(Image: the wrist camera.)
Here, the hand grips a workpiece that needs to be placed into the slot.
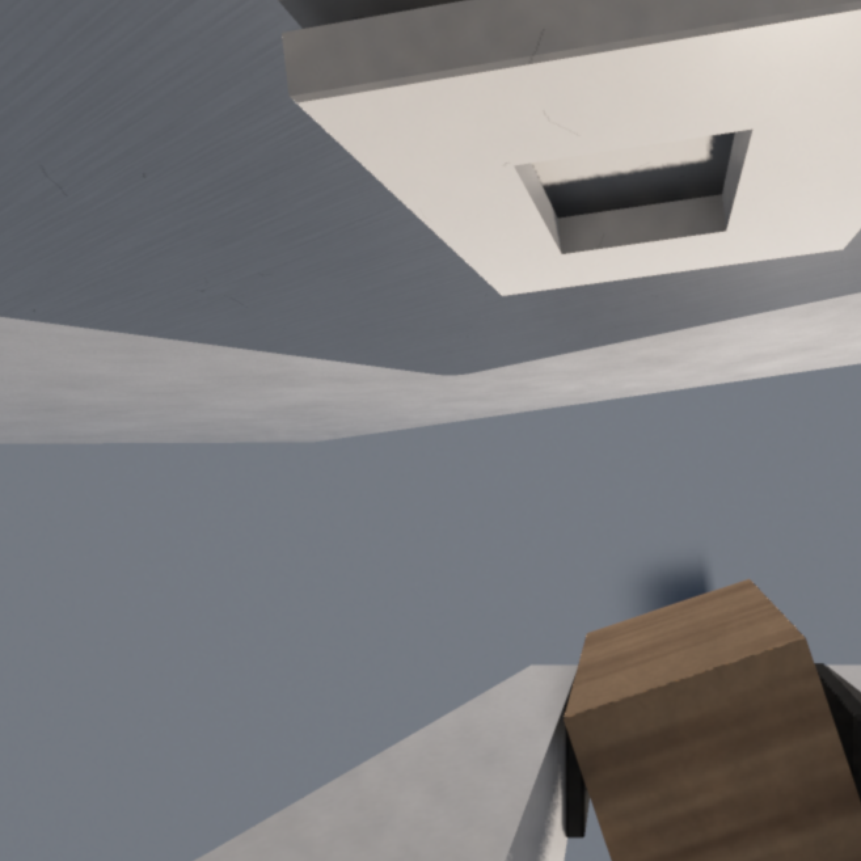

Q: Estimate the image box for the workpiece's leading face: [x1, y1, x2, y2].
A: [563, 578, 805, 718]
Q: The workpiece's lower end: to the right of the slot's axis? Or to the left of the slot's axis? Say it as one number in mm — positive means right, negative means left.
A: -1.7
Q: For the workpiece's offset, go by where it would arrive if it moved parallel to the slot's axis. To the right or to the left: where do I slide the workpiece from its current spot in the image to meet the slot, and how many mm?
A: To the right, 1.7 mm
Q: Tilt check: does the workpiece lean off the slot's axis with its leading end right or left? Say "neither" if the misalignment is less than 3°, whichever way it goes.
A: Left
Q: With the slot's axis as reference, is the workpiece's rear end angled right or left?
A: Right
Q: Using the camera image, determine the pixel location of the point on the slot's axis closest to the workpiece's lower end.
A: (685, 617)
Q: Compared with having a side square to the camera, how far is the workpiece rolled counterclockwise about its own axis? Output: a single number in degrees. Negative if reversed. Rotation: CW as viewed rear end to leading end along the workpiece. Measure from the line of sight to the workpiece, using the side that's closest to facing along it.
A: 2
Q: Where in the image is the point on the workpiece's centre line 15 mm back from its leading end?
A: (711, 743)
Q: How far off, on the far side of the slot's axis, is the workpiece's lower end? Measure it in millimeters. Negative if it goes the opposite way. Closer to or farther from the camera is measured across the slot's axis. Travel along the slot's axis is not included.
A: -6.6
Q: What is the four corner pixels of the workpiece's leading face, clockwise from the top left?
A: (586, 633), (749, 578), (805, 637), (563, 718)
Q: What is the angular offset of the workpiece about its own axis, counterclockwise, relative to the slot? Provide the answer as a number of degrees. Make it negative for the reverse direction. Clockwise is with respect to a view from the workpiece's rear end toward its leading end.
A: -4
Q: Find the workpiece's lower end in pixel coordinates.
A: (674, 634)
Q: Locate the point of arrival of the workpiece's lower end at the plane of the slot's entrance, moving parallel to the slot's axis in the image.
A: (623, 181)
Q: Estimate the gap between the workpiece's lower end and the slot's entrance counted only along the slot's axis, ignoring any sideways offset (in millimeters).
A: 58.9
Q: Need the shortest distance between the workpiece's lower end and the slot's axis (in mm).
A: 6.9
